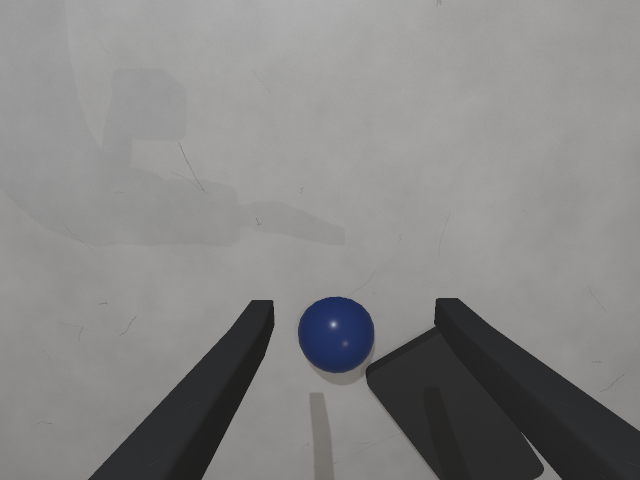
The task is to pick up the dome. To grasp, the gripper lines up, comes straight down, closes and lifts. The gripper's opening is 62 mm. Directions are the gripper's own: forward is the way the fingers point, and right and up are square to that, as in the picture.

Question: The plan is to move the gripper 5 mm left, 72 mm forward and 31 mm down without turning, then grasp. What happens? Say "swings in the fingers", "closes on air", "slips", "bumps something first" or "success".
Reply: closes on air

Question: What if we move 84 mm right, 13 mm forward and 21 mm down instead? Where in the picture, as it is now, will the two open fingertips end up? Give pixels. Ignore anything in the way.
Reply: [471, 341] and [615, 340]

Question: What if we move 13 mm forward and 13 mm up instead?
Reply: [277, 271] and [426, 269]

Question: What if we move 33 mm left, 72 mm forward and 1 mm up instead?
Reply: [239, 257] and [340, 256]
